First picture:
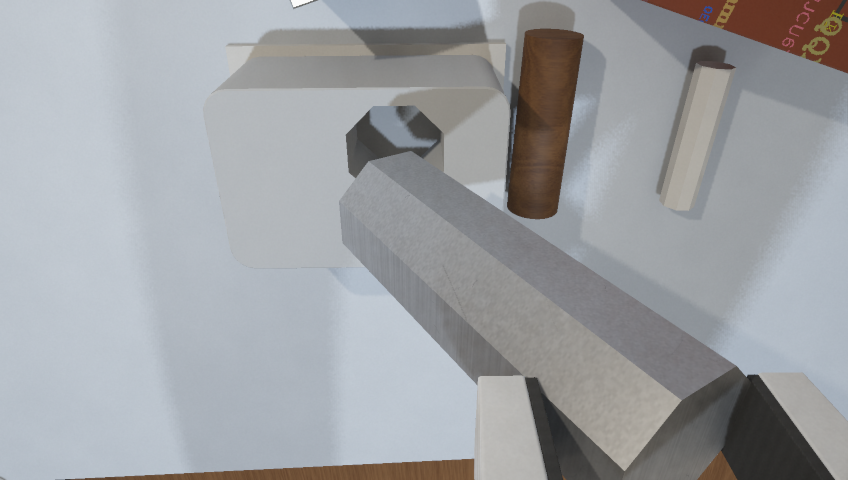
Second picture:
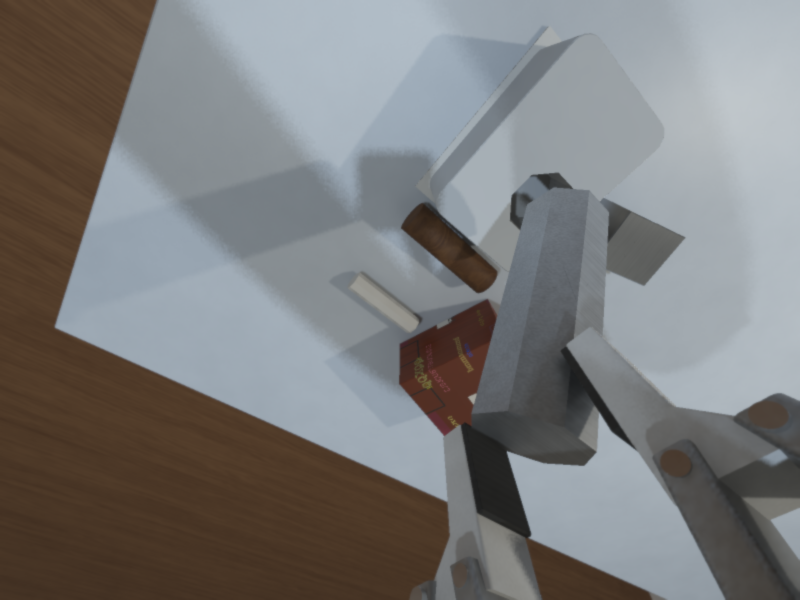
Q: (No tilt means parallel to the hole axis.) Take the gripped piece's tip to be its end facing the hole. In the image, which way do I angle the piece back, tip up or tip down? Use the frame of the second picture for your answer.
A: Tip down

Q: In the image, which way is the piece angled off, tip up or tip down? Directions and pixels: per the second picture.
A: Tip up

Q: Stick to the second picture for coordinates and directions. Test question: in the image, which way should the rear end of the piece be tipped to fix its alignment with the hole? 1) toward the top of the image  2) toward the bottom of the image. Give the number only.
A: 1

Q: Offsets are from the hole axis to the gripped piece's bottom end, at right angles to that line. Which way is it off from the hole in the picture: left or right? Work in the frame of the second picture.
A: Left

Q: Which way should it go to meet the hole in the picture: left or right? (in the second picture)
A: Right

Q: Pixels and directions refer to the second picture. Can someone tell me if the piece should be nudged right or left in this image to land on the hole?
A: It should be nudged right.

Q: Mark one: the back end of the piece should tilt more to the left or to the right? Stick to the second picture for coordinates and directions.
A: right

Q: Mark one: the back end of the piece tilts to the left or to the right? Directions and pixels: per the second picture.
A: left

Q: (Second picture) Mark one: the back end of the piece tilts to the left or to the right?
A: left

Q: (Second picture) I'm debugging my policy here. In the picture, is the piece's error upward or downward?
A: Upward
